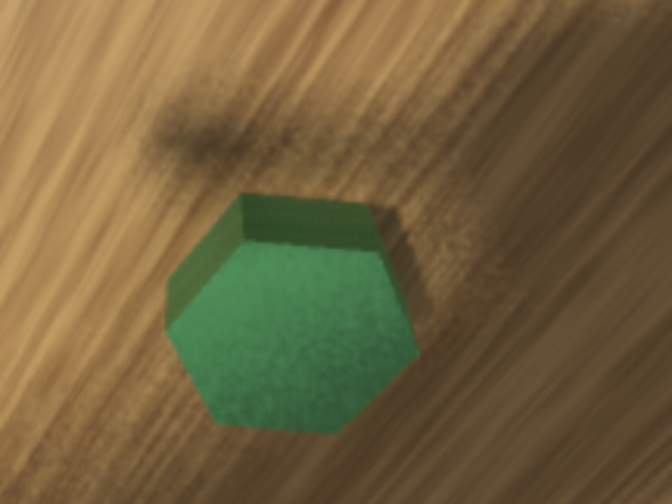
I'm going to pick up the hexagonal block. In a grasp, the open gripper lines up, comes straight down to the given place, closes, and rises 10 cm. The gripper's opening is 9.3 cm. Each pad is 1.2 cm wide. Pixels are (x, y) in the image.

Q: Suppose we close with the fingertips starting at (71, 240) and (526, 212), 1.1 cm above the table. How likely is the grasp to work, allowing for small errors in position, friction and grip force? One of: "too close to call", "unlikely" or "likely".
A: too close to call
